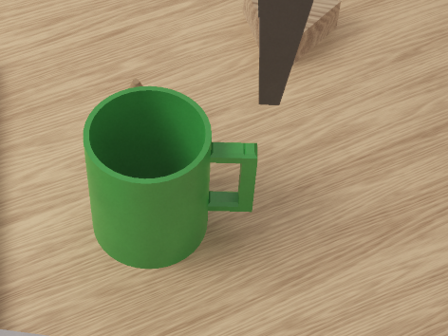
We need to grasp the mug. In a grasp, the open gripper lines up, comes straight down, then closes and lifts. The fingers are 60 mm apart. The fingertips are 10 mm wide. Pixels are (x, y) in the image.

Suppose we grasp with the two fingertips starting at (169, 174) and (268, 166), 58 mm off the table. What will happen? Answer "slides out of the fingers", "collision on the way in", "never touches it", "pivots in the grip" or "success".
success
